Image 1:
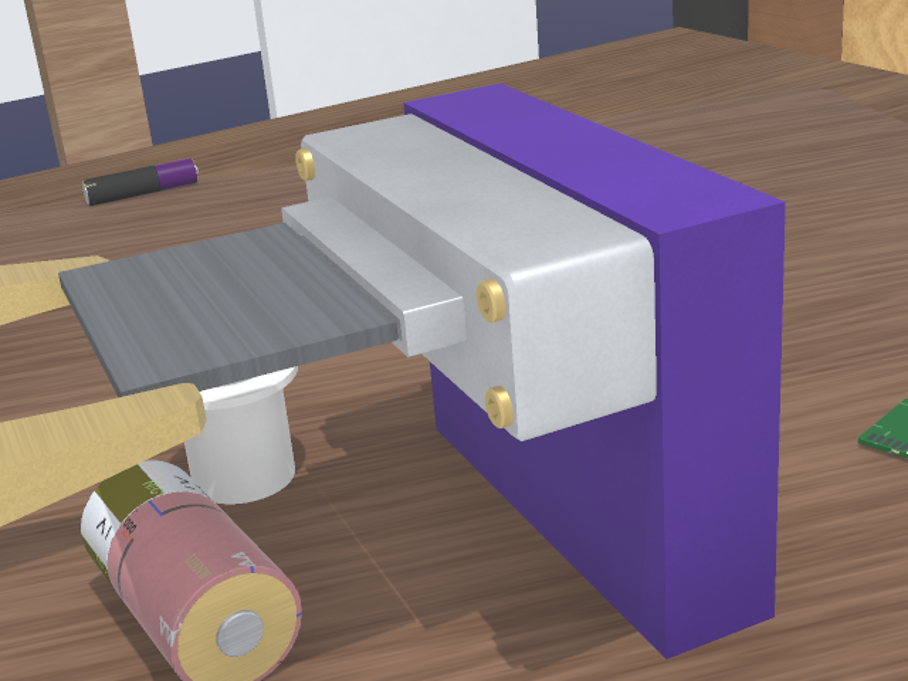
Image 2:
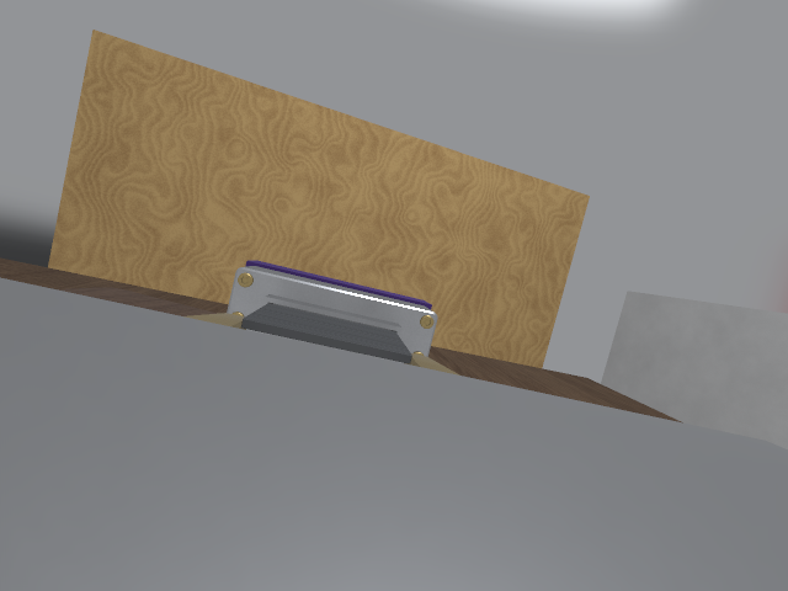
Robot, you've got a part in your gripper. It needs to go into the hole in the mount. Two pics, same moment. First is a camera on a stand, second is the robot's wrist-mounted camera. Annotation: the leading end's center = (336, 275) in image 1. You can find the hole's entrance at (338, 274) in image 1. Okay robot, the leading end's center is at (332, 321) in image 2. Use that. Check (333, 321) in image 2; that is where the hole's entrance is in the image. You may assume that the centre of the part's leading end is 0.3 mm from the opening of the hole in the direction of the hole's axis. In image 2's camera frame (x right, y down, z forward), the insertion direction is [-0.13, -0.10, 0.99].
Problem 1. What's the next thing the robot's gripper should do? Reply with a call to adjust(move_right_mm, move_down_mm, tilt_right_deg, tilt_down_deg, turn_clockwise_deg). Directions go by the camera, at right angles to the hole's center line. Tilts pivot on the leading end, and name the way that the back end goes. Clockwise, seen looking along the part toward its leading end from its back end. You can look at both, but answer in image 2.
adjust(0.2, 0.0, 0, 0, 0)
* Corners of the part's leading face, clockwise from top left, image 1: (285, 222), (396, 321), (398, 339), (287, 237)
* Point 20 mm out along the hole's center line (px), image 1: (234, 300)
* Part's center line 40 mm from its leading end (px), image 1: (122, 326)
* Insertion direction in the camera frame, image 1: [0.90, -0.25, 0.35]
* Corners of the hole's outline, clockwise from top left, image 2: (267, 302), (397, 331), (395, 339), (265, 310)
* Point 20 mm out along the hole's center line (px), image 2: (331, 329)
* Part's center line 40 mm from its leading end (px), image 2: (329, 338)
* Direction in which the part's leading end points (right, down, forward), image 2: [-0.12, -0.09, 0.99]
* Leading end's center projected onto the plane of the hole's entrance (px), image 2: (332, 321)
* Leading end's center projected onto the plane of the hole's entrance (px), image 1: (338, 274)
